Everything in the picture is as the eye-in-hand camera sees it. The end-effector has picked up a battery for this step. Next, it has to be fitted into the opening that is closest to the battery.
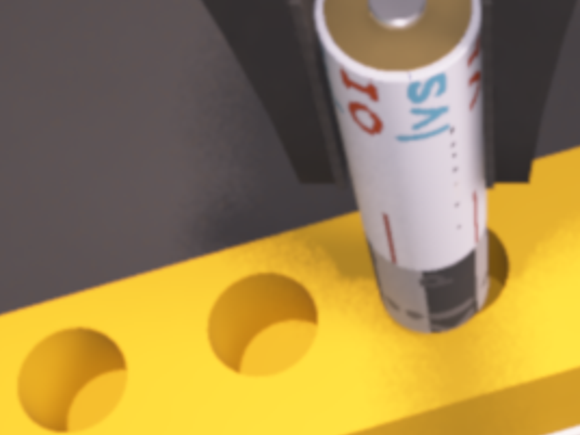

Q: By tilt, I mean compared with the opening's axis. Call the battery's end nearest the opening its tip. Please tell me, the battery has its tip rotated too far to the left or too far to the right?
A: Too far to the left.

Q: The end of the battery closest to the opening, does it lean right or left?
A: It leans left.

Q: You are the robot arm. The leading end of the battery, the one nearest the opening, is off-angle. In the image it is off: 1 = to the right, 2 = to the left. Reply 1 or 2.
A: 2

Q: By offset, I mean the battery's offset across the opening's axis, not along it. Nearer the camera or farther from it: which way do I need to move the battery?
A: Farther from it.

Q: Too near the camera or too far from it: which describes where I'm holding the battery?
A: Too near the camera.

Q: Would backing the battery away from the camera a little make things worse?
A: No

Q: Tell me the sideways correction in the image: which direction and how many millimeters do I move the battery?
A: Right, 3.9 mm

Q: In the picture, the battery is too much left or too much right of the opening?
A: Too much left

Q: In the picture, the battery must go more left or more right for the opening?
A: More right
